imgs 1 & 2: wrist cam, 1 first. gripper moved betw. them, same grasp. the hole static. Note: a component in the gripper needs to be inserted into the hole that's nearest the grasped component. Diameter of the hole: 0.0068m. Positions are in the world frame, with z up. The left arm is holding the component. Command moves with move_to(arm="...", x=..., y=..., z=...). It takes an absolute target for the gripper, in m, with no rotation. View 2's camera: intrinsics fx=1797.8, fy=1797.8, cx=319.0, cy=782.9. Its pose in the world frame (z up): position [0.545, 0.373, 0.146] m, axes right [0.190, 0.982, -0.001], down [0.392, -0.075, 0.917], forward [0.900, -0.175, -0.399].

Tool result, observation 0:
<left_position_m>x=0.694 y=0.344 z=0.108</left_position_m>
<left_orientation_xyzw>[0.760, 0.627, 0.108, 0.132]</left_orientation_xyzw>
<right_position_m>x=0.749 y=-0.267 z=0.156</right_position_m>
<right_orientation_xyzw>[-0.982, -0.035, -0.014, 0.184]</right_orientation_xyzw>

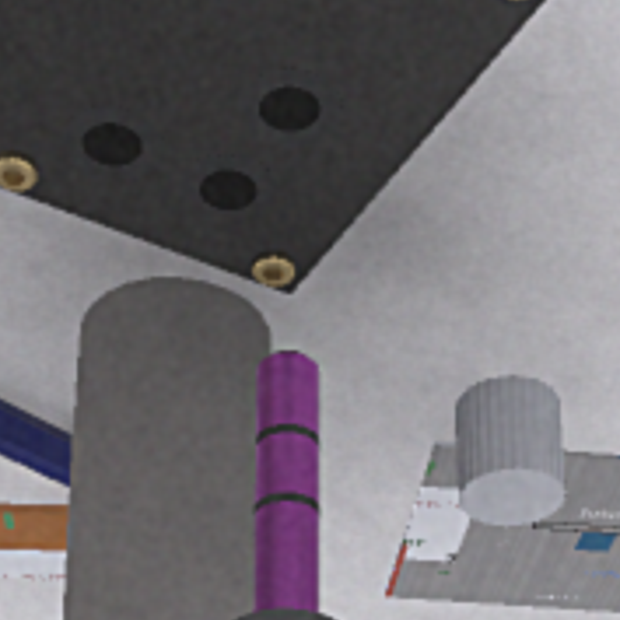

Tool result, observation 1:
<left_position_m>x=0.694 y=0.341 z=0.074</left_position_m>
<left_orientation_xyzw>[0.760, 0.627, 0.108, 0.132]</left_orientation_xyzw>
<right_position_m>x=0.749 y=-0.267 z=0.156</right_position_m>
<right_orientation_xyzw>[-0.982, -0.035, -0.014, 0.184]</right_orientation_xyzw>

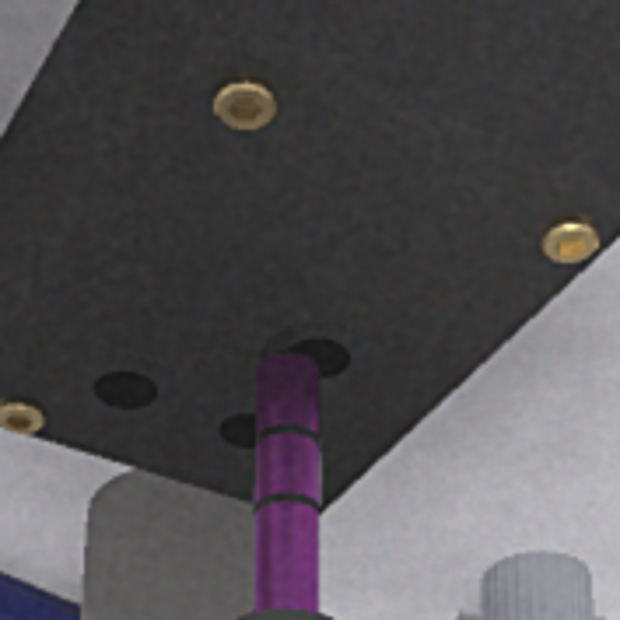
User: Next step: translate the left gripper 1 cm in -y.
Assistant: move_to(arm="left", x=0.694, y=0.331, z=0.074)
